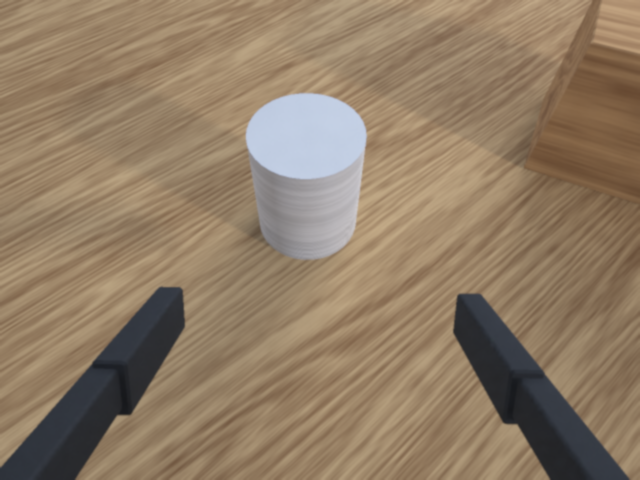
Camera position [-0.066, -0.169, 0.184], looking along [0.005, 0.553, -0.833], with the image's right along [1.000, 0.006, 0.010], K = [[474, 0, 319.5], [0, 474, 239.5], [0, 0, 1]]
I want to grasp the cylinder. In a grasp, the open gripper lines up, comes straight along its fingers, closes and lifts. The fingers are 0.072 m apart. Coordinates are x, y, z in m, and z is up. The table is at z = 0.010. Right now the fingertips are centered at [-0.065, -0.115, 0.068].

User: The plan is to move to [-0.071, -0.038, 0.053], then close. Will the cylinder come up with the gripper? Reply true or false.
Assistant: true

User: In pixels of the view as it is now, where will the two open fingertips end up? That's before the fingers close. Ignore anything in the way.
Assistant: [212, 142] and [400, 146]
